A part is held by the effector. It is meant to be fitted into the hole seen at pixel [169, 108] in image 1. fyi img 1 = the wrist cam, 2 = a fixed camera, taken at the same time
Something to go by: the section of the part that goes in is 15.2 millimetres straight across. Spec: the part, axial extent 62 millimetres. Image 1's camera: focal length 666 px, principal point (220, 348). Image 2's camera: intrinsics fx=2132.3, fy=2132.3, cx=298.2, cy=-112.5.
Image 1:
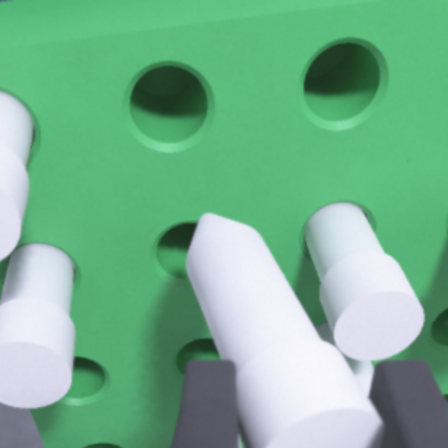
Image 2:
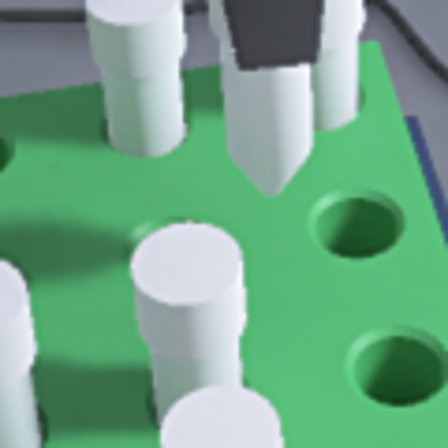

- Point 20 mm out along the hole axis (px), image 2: (354, 146)
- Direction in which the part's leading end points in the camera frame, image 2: [0.01, 0.70, 0.71]
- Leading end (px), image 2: (270, 187)
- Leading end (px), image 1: (207, 221)
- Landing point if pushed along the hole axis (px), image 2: (274, 254)

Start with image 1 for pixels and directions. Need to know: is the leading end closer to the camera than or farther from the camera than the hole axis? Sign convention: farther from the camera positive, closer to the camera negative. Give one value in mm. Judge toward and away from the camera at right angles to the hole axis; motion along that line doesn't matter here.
16.8
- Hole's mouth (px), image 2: (356, 223)
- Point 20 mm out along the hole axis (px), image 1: (175, 152)
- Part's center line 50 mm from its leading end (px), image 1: (292, 395)
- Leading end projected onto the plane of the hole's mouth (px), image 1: (200, 180)
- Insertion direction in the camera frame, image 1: [-0.11, -0.66, 0.74]
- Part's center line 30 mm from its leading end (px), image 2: (266, 83)

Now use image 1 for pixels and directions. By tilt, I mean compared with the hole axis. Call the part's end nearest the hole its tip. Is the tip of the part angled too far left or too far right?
Too far left

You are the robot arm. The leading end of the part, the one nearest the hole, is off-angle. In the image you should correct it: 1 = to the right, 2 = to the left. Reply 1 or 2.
1
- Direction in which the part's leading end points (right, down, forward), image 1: [-0.26, -0.64, 0.72]
